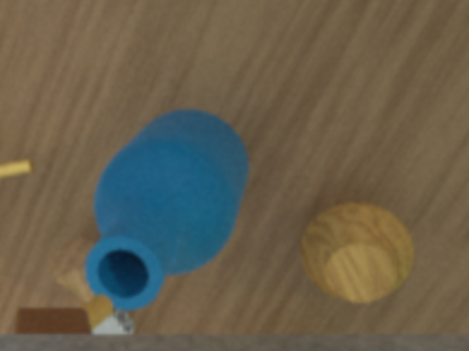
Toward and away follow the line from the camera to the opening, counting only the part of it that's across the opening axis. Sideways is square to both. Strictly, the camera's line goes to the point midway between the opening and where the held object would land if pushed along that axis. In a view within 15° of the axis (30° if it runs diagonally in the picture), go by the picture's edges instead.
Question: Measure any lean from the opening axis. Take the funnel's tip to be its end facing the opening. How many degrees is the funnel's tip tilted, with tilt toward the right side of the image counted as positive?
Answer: 13°
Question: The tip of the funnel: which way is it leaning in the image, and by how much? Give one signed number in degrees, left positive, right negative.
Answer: -13°
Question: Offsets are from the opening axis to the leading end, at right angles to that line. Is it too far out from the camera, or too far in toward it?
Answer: Too far in toward the camera, 2.4 mm.
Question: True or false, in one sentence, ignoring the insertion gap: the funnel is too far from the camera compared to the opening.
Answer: False, it is not too far from the camera.
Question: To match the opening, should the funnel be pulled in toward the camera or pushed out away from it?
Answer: Pushed out
